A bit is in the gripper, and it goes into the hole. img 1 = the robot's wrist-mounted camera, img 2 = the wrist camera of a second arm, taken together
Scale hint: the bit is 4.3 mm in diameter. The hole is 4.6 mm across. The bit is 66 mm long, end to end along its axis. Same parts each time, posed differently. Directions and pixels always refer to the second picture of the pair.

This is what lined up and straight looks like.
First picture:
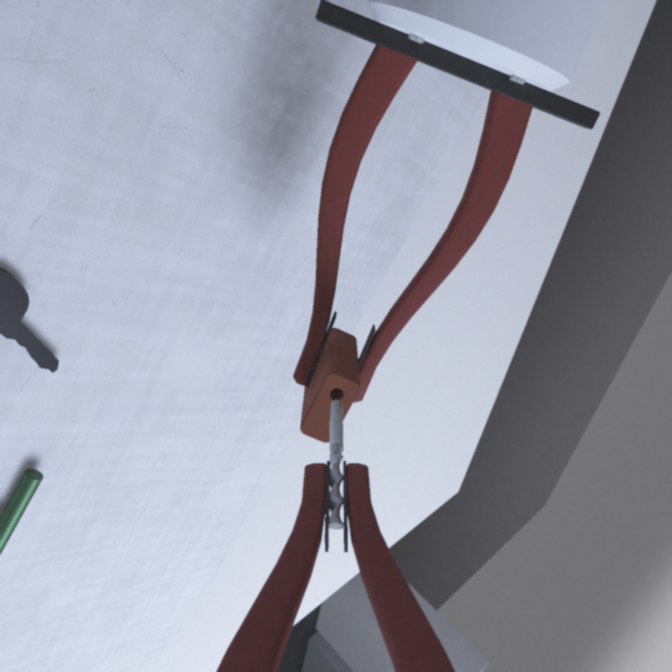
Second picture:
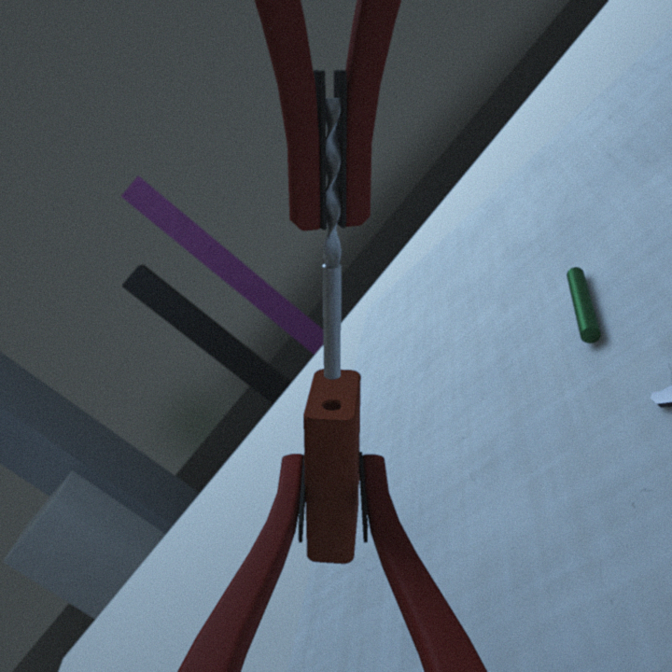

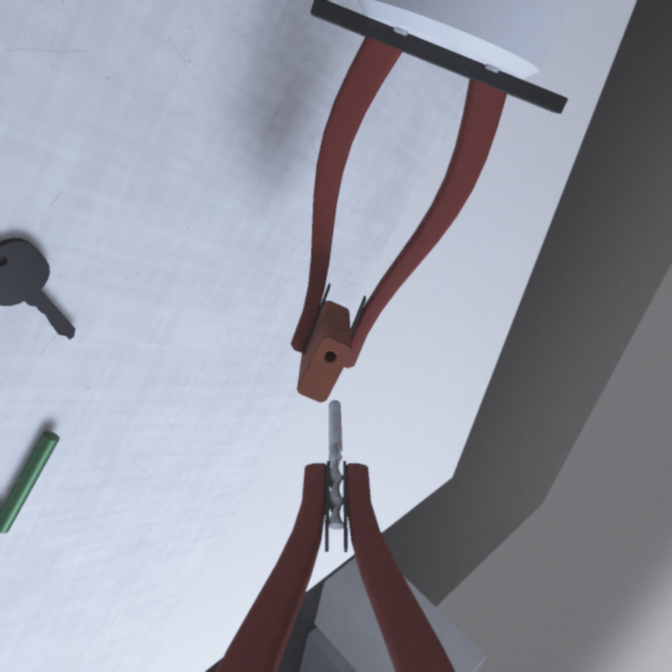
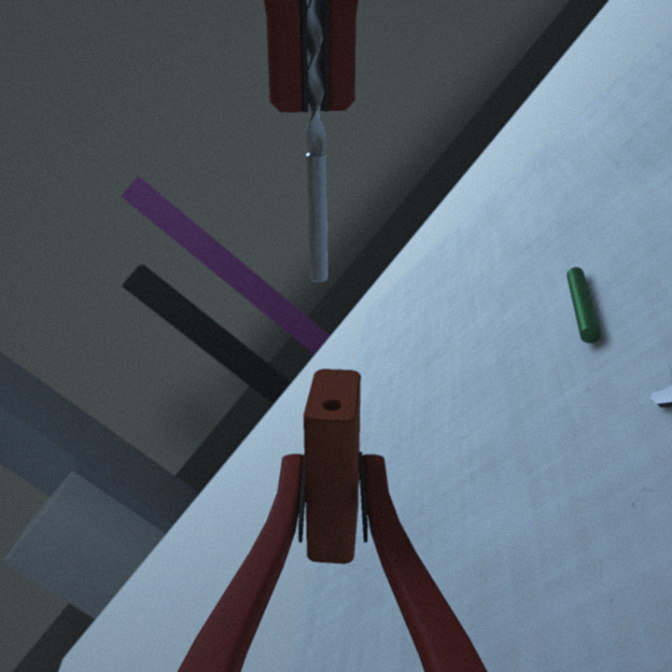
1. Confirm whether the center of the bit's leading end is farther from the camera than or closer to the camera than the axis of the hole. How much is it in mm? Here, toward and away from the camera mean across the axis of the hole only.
3.4 mm farther
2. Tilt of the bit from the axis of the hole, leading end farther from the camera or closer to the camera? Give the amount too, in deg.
0°
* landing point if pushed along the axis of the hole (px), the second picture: [320, 398]

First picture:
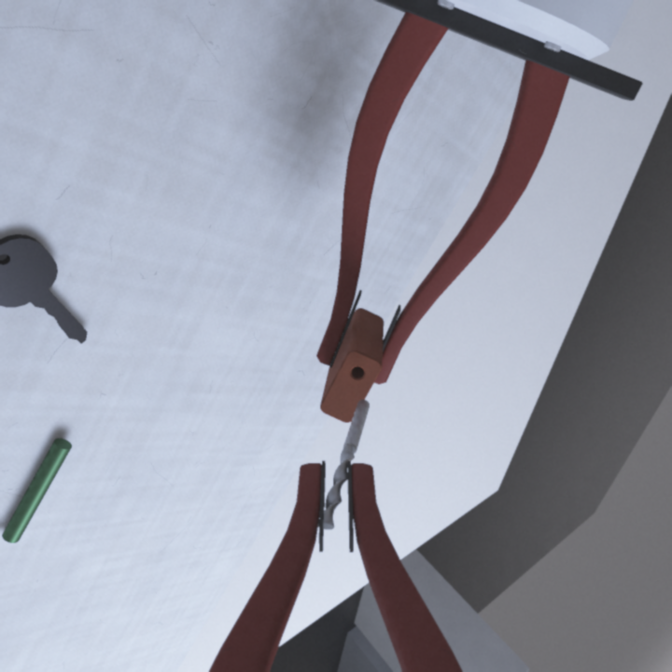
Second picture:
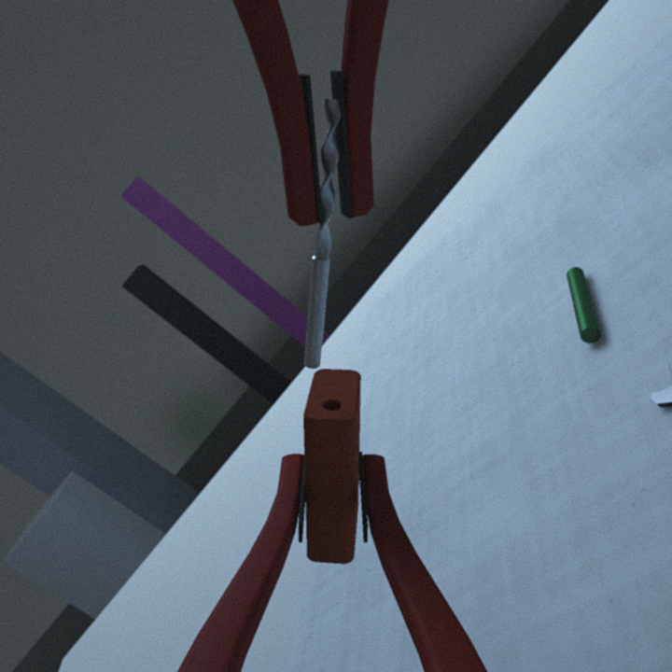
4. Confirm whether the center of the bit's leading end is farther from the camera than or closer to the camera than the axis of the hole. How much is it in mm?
7.0 mm farther
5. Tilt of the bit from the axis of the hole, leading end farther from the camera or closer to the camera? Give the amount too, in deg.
2° closer
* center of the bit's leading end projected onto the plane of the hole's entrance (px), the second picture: [312, 391]
